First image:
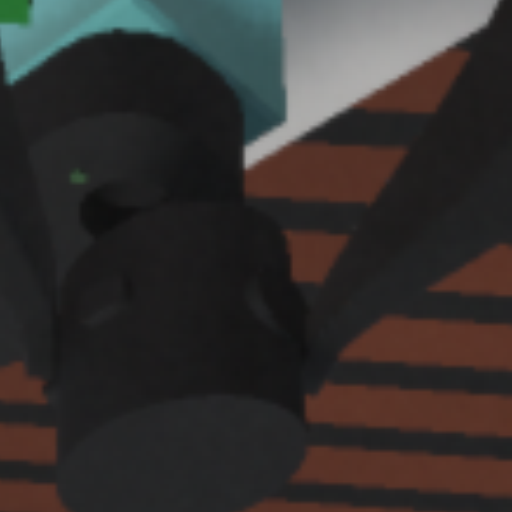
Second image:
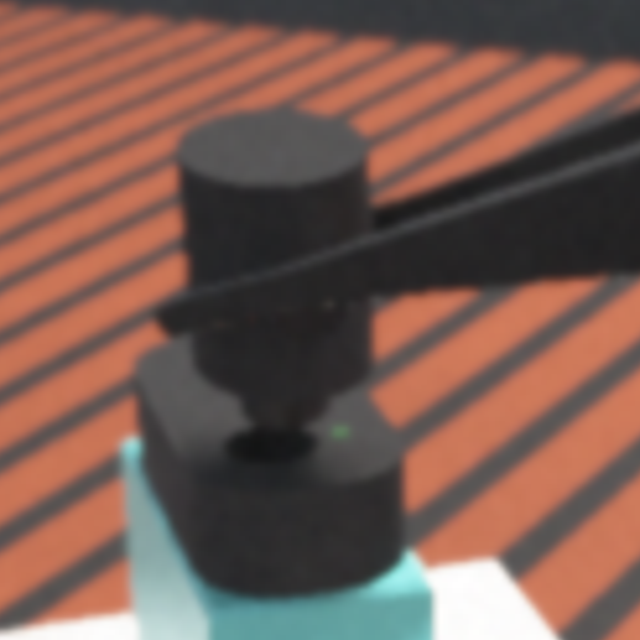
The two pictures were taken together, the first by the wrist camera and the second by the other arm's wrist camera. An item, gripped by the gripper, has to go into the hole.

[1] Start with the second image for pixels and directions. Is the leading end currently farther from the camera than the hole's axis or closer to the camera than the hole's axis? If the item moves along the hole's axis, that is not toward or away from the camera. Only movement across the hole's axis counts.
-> Closer

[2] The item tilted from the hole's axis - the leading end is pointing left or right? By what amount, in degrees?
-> 1° right

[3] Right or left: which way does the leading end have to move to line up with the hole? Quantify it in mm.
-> 2 mm left

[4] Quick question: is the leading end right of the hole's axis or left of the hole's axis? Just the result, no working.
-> Right

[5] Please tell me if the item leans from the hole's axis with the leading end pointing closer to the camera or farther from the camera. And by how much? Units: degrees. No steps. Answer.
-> 2° farther
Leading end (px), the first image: [170, 231]
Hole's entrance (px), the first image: [129, 215]
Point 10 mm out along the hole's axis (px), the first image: [126, 276]
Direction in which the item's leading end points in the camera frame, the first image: [0.04, -0.77, 0.63]
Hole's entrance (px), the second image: [271, 444]
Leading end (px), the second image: [285, 411]
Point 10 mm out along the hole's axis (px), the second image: [268, 369]
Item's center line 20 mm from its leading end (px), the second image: [276, 253]
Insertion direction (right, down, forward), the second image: [0.07, 0.87, 0.48]
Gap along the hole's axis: 7 mm
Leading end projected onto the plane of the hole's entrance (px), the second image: [287, 465]
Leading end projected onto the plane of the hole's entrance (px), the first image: [171, 186]
